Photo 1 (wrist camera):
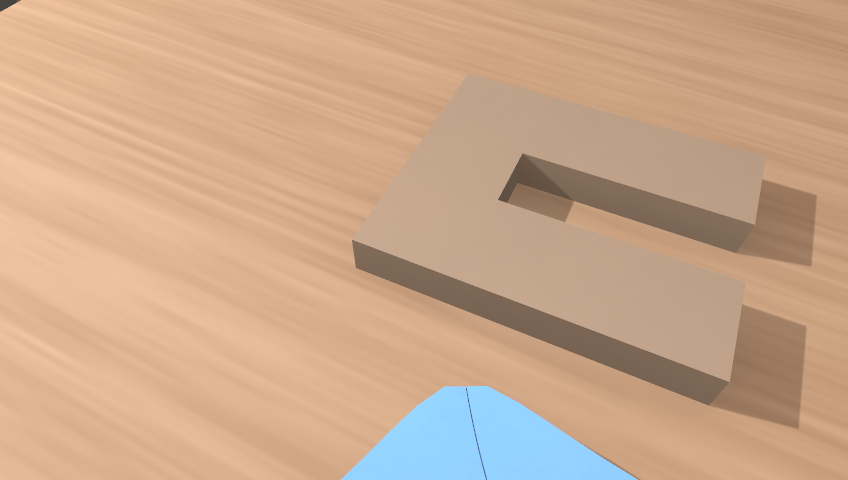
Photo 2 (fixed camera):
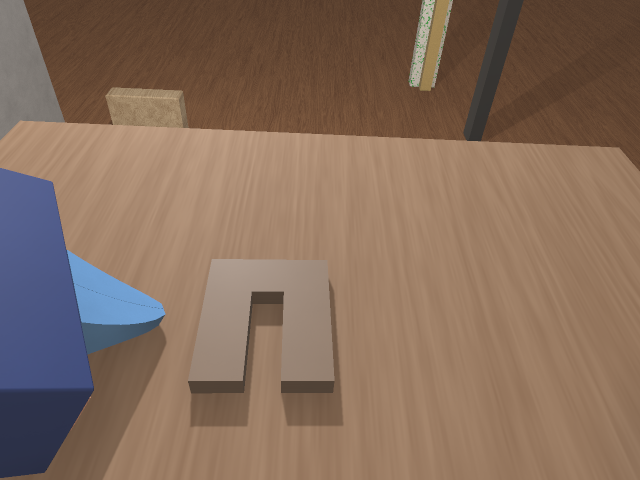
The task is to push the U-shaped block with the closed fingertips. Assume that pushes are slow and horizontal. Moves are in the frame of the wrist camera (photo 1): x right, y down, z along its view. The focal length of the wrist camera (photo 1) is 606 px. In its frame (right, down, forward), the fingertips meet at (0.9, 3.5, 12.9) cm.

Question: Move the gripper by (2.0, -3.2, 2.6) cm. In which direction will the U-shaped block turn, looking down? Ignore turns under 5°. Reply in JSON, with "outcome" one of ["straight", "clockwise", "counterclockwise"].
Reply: {"outcome": "straight"}
